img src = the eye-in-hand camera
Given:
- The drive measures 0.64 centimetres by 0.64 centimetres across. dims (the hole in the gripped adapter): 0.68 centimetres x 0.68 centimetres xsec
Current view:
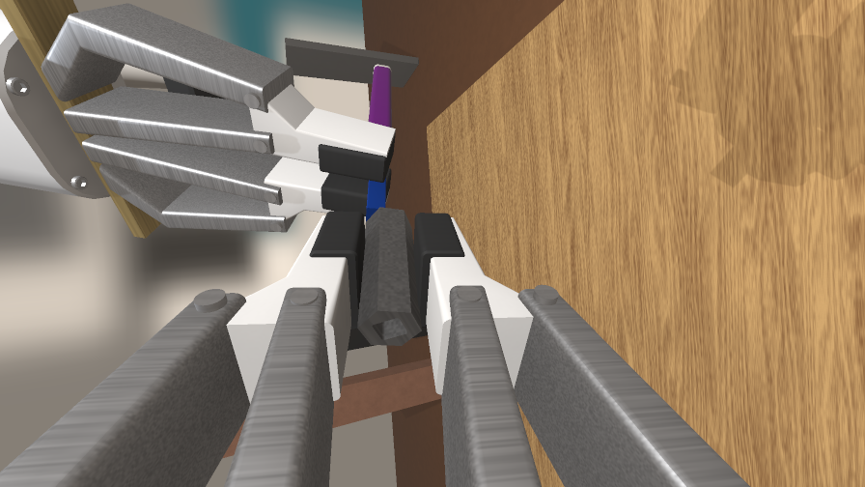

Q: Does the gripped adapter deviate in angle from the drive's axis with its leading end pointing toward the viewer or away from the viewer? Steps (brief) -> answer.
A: If it were straight, the gripped adapter would be seen about 40° from end-on
It's seen about 37° from end-on
Its back end leans 40 - 37 = 3° toward the viewer, so its leading end points away from the viewer
Answer: away

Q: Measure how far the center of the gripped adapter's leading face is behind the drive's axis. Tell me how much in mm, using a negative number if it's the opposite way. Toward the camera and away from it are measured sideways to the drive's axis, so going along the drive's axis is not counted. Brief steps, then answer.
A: Leading end at (389, 224), drive at (375, 215)
Gap along the axis ≈ 3.7 mm
Pushed straight on, it lands at (389, 217)
Its miss has a component of 1.1 px away from the viewer
Scale that way ≈ 2.3 px/mm
Offset = 1.1 / 2.3 = 0.5 mm
Answer: 0.5

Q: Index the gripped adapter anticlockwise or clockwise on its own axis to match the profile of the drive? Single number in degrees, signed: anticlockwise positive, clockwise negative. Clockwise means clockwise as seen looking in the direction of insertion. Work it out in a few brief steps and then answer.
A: Across its leading end, its midline runs from (370, 230) to (407, 218)
Matched to the drive, that would run from (368, 223) to (408, 225)
So it's rolled about 27° anticlockwise
Answer: -27

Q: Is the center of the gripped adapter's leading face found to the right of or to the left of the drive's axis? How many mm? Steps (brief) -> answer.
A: Leading end at (389, 224), drive at (375, 215)
Gap along the axis ≈ 3.7 mm
Pushed straight on, it lands at (389, 217)
Its miss has a component of 13.5 px to the right
Scale that way ≈ 2.99 px/mm
Offset = 13.5 / 2.99 = 4.5 mm
Answer: right, 4.5 mm

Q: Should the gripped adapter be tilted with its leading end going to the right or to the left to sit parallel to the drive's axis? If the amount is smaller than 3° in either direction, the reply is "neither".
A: neither
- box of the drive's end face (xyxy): [365, 207, 385, 223]
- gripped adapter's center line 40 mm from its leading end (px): (390, 324)
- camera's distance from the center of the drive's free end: 11.4 cm
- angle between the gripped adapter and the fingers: 11°
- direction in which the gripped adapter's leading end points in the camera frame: [-0.11, -0.64, 0.76]
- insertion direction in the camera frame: [-0.10, -0.69, 0.72]
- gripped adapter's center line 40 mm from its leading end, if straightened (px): (389, 330)
